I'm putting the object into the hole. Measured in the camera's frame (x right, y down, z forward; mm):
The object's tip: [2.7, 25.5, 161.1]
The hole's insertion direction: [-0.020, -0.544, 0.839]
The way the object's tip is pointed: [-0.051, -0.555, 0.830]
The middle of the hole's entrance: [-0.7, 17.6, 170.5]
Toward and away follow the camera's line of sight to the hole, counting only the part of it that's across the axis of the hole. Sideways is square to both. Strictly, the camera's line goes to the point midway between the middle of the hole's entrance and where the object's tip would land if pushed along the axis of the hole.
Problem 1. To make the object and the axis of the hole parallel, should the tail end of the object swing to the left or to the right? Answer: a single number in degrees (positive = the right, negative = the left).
-2

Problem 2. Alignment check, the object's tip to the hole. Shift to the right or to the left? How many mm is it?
Left, 3.1 mm

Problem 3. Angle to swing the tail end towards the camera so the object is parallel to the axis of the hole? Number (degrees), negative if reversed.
1

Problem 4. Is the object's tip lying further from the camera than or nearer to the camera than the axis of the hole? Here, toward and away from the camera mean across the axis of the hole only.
Further
